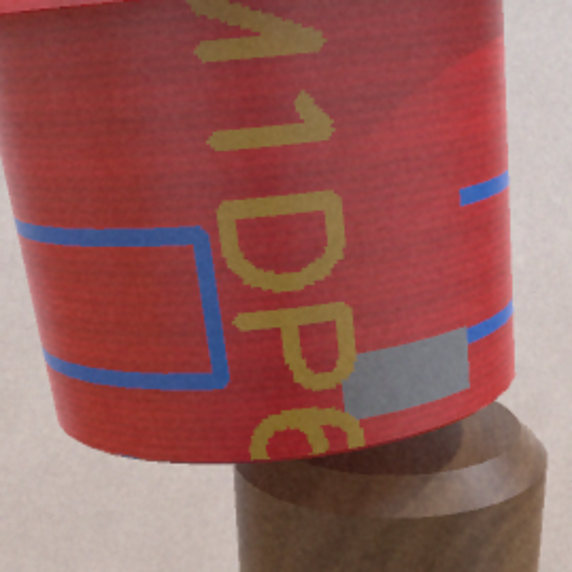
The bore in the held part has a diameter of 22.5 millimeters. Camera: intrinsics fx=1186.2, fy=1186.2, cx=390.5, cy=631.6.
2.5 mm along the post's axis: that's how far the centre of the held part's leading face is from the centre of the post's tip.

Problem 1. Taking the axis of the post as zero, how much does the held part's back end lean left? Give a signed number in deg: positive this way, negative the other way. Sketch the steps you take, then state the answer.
Leading end at (288, 387)
20 mm back along its center line: (249, 65)
If it were straight, that would be at (277, 65)
The difference has a component of 30.1 px left
At about 16.65 px/mm, that's 30.1 / 16.65 = 1.8 mm
Its back end leans asin(1.8 / 20) = 5° that way, so its leading end points right
Final answer: 5

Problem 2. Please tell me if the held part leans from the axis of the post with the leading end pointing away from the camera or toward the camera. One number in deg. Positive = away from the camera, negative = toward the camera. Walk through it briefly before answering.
If it were straight, the held part would be seen about 71° from end-on
It's seen about 75° from end-on
Its back end leans 75 - 71 = 4° away from the camera, so its leading end points toward the camera
Final answer: -4

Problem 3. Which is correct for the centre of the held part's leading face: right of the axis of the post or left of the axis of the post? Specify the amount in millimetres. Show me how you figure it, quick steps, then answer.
Leading end at (288, 387), post at (390, 423)
Gap along the axis ≈ 2.5 mm
Pushed straight on, it lands at (289, 422)
Its miss has a component of 100.9 px left
Scale that way ≈ 14.37 px/mm
Offset = 100.9 / 14.37 = 7.0 mm
Final answer: Left, 7.0 mm
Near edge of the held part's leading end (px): (277, 463)
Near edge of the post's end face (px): (396, 475)
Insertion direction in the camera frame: [-0.01, 0.86, 0.51]
